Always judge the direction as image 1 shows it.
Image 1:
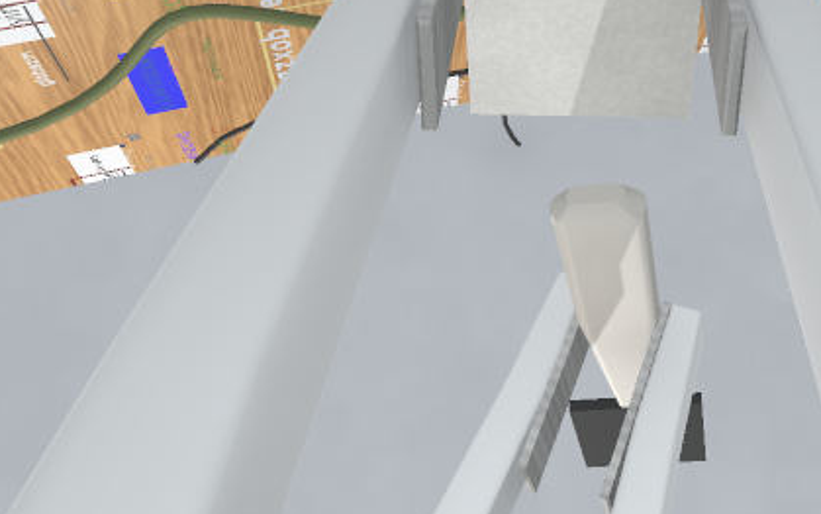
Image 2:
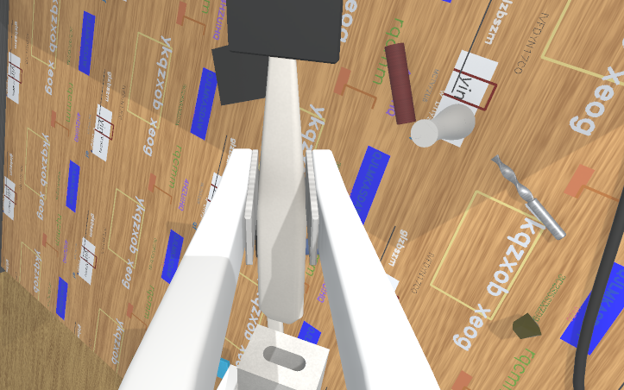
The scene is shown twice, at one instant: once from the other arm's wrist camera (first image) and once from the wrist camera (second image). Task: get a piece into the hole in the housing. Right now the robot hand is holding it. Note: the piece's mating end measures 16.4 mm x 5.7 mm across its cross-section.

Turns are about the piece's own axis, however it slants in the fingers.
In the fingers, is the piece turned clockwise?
no
